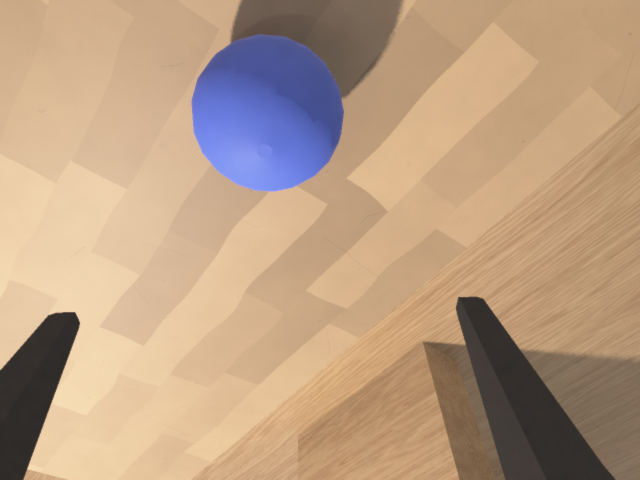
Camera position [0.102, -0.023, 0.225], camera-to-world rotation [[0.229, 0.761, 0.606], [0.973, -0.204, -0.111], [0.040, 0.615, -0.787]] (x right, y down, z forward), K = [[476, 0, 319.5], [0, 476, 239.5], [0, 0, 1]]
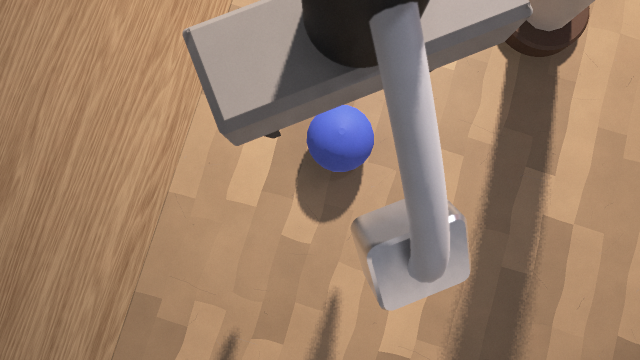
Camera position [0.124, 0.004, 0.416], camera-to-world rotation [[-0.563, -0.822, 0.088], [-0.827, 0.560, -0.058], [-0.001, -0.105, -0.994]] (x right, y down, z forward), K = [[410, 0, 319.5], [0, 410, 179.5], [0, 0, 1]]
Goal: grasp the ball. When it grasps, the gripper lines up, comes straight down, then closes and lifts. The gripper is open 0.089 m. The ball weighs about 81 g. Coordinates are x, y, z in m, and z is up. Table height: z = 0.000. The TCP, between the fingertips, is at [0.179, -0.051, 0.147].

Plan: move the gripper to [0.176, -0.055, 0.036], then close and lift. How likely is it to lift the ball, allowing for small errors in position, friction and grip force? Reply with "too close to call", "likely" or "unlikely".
likely

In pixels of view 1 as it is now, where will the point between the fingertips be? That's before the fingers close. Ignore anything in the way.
[268, 112]

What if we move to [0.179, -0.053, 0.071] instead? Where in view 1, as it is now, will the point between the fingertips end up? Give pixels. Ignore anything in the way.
[271, 158]

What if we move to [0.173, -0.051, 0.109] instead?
[269, 200]

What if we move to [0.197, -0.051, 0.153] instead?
[289, 376]

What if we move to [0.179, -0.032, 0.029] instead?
[323, 99]

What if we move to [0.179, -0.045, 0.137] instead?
[290, 275]

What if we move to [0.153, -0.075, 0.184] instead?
[41, 404]

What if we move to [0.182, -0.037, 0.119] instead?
[323, 233]

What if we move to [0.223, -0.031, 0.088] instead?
[357, 264]
